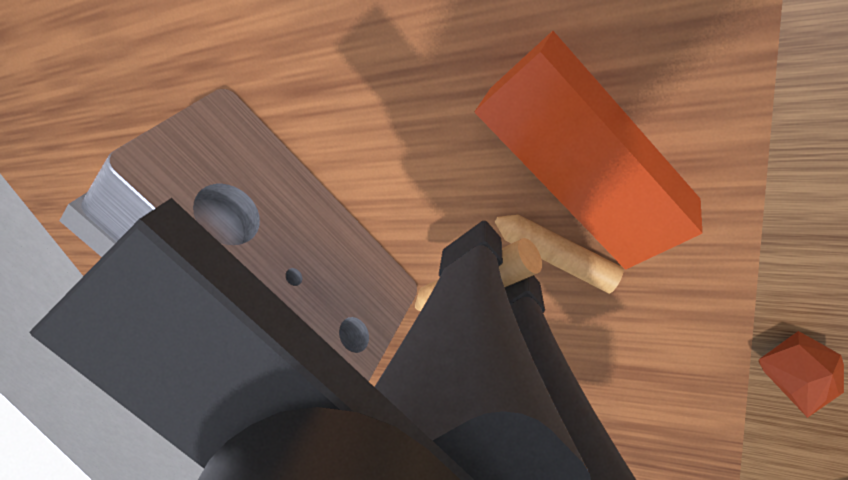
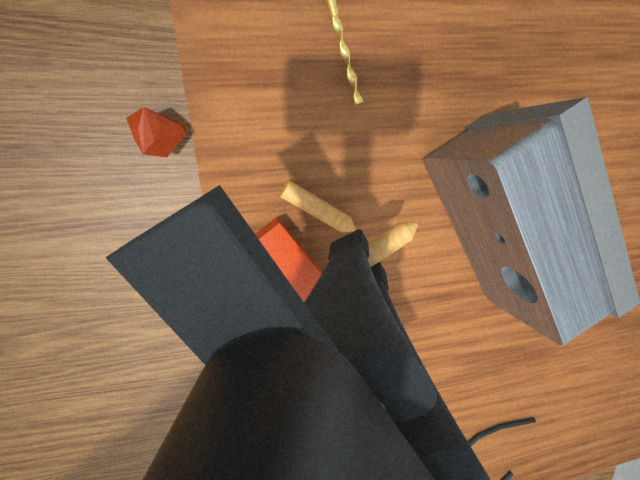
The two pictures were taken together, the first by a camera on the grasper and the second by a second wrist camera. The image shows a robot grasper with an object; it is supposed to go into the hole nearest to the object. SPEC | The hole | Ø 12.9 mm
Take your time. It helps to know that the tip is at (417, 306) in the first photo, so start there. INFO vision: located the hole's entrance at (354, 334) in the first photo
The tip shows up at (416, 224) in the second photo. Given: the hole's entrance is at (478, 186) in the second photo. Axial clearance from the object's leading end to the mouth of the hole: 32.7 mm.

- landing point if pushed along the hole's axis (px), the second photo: (476, 185)
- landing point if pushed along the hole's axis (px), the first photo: (356, 333)
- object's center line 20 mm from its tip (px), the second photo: (379, 248)
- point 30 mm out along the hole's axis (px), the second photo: (423, 222)
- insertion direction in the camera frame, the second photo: [0.84, -0.55, 0.03]
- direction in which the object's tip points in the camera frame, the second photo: [0.84, -0.54, 0.02]

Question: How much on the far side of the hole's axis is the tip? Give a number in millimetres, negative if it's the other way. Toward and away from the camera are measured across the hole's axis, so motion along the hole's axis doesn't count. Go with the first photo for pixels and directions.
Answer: +1.2
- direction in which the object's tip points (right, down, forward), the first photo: [-0.67, 0.38, 0.63]
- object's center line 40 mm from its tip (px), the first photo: (515, 262)
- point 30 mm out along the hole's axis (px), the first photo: (409, 310)
